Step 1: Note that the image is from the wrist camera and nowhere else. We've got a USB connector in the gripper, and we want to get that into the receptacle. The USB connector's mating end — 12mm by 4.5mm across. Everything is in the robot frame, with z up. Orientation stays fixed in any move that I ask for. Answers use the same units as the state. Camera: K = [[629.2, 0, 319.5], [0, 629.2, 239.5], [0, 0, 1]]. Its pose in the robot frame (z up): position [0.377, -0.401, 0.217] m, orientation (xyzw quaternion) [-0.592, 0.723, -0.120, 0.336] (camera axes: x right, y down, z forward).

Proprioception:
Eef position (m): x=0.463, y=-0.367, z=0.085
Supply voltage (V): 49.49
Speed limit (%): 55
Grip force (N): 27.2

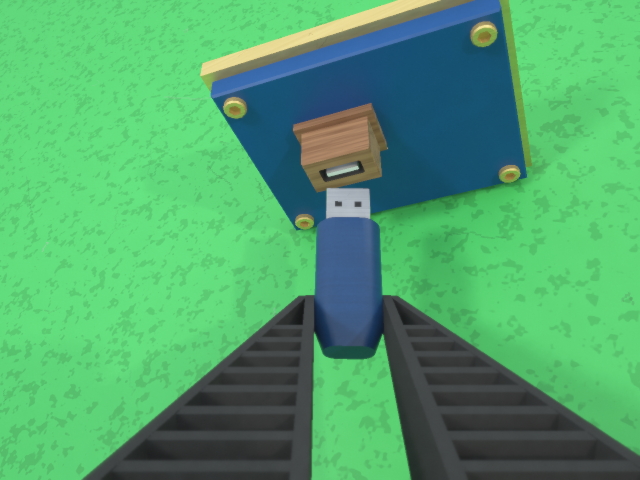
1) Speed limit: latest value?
55%
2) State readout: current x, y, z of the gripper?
x=0.463, y=-0.367, z=0.085
